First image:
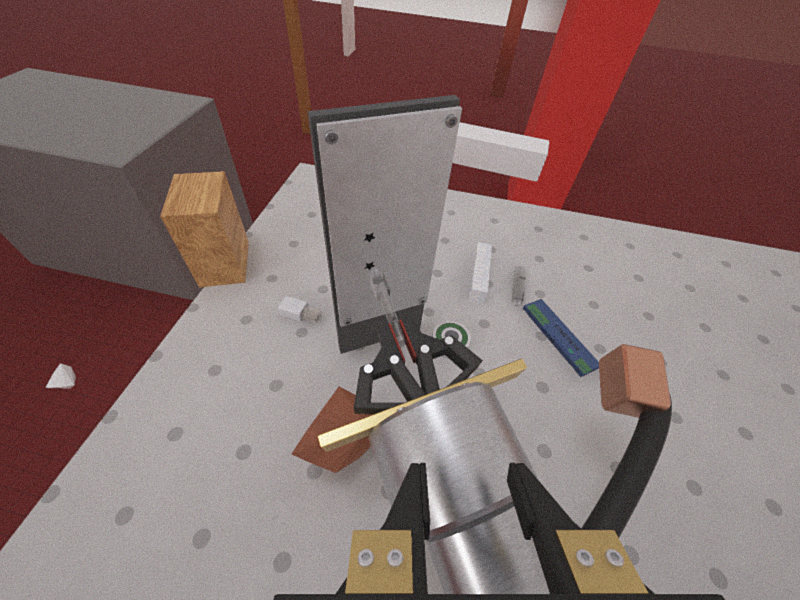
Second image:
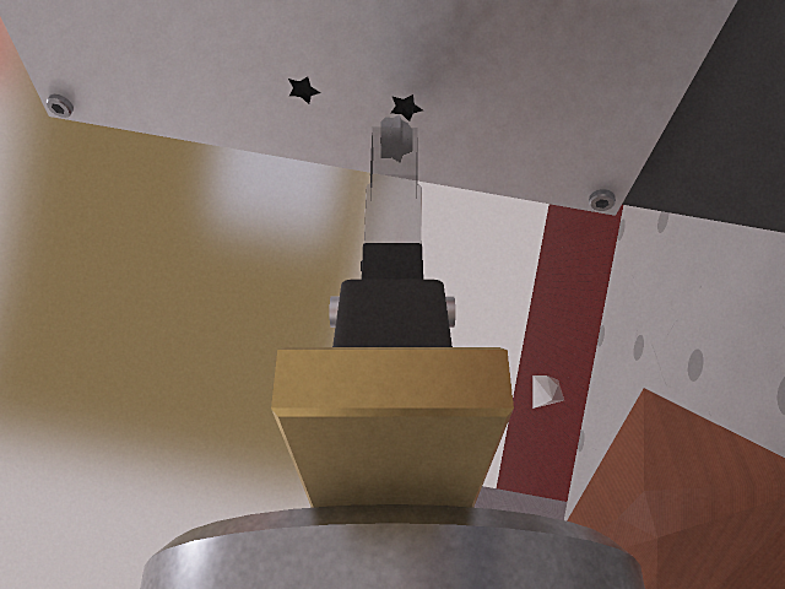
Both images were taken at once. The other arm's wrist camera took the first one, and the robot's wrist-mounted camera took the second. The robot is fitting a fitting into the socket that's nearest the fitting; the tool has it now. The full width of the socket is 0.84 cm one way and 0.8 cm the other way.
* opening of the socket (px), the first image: (369, 266)
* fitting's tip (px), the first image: (373, 270)
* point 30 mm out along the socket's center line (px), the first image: (385, 298)
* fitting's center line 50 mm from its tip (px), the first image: (399, 337)
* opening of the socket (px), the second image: (405, 107)
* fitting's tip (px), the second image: (395, 122)
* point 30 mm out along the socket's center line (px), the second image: (384, 202)
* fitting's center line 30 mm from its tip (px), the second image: (393, 227)
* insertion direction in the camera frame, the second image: [0.16, -0.82, 0.54]
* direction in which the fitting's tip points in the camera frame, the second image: [0.02, -0.86, 0.52]
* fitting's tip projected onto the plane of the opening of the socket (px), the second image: (399, 104)
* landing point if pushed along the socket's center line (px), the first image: (370, 264)

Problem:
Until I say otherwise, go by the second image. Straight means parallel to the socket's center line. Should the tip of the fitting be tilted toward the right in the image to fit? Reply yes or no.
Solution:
yes

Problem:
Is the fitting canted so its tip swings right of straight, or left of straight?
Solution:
Left

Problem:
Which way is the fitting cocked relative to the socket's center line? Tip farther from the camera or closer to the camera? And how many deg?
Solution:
closer, 1°

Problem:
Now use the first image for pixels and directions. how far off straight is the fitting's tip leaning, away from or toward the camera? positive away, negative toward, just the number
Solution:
-8°

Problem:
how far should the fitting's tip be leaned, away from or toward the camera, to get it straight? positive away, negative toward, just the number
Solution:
+8°
